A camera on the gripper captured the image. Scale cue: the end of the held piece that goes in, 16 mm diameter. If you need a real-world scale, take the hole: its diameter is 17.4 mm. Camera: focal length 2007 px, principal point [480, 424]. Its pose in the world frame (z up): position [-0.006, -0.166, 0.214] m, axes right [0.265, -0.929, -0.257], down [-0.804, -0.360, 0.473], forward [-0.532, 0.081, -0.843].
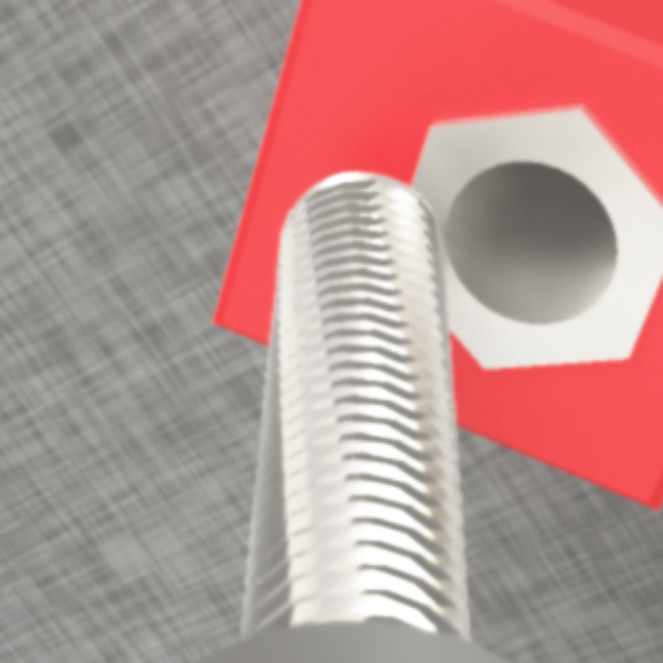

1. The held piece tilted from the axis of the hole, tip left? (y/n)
yes
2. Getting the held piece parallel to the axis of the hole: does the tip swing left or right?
right
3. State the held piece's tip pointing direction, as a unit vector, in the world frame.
[-0.09, 0.29, -0.95]
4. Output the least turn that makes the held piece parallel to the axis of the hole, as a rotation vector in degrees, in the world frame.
[-17, -5, 0]
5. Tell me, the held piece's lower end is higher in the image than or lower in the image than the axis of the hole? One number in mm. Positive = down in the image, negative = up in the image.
0
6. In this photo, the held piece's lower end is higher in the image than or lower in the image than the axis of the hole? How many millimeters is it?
0 mm
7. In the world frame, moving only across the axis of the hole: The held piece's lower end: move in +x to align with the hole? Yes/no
yes
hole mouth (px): [530, 244]
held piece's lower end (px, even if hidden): [361, 242]
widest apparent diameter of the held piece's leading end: 147 px
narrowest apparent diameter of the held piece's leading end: 135 px
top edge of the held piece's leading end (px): [359, 174]
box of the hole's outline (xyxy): [445, 161, 617, 324]
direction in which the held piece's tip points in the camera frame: [-0.05, -0.48, 0.88]
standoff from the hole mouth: 4 mm
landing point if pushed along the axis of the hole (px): [375, 225]
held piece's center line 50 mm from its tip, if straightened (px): [160, 502]
